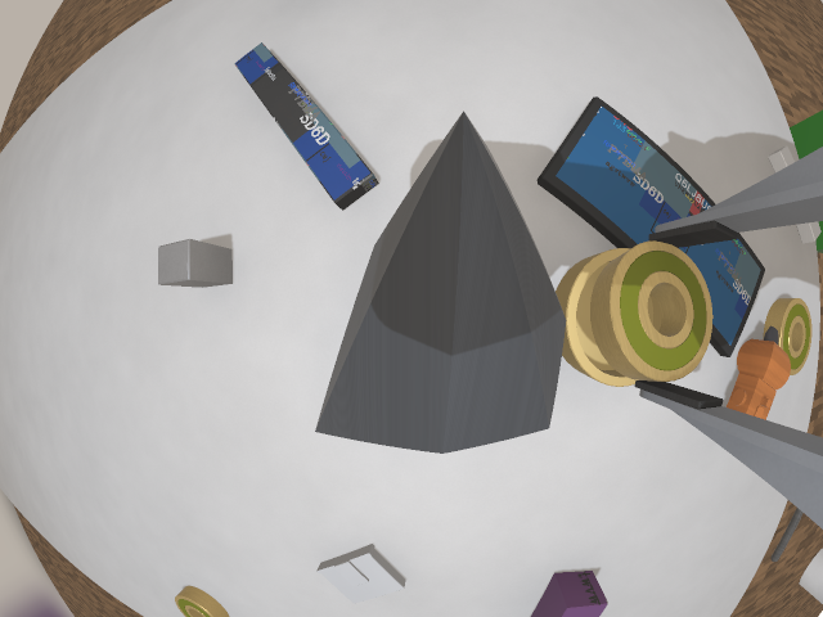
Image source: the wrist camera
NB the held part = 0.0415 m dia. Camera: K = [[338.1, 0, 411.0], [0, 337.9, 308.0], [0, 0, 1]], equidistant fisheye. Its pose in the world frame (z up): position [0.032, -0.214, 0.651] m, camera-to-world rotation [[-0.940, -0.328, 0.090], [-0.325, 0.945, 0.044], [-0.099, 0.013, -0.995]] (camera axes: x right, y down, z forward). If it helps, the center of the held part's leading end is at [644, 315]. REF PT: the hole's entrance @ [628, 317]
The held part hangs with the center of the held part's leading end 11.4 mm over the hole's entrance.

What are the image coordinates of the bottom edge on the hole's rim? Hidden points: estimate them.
[622, 377]

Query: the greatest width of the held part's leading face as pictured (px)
127 px

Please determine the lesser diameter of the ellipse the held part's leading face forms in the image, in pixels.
97 px

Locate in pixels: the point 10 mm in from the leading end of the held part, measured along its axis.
[661, 310]

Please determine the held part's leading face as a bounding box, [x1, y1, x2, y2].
[590, 253, 688, 380]

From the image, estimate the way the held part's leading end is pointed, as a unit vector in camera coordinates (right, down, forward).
[0.07, 0.16, 0.99]

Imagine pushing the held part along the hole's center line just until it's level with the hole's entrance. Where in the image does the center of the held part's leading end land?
[627, 314]

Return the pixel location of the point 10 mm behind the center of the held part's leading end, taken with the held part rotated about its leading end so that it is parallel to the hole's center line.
[661, 316]

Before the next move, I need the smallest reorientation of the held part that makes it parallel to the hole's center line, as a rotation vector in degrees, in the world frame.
[-10, -2, 0]

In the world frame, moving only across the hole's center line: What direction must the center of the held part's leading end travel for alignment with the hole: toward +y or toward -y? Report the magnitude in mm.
+y, 1.0 mm

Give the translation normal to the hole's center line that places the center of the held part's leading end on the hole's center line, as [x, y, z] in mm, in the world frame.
[-0.8, 1.0, 0.0]

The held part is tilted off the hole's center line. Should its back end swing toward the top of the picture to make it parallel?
no
